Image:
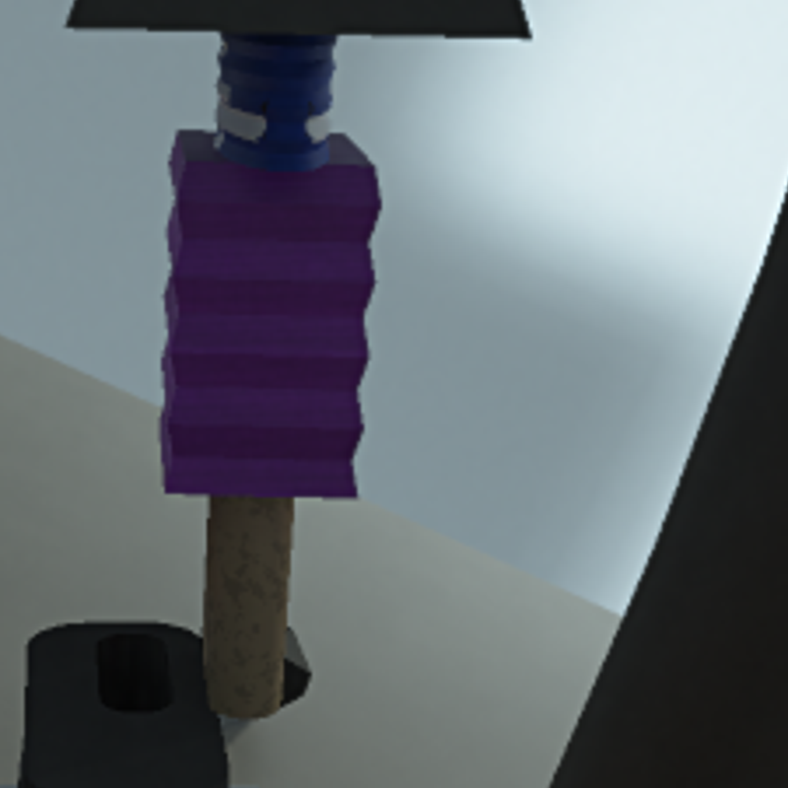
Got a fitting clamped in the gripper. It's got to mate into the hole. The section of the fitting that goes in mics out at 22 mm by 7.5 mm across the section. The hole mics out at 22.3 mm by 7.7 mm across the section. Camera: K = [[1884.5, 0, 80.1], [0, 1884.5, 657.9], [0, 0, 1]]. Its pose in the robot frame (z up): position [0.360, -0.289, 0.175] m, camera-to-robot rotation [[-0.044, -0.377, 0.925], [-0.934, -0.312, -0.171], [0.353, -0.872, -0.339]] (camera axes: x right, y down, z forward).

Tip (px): [239, 678]
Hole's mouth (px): [133, 671]
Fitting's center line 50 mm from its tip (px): [267, 193]
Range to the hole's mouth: 20.1 cm
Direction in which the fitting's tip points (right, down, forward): [-0.02, 0.93, 0.38]
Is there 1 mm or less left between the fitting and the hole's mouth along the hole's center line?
Yes
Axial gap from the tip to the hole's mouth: 0.3 mm
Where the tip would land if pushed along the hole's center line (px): [239, 681]
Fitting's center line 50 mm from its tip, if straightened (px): [252, 193]
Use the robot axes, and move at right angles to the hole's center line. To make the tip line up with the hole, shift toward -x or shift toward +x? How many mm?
+x, 3.4 mm
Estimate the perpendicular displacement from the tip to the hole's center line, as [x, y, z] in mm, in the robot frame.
[3.4, 10.2, -3.9]
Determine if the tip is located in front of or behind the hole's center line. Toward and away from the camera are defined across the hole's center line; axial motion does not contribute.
In front
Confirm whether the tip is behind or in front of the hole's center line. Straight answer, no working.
In front
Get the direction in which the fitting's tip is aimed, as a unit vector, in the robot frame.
[0.00, -0.33, -0.94]
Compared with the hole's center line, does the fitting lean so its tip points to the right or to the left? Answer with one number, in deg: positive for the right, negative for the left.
-2
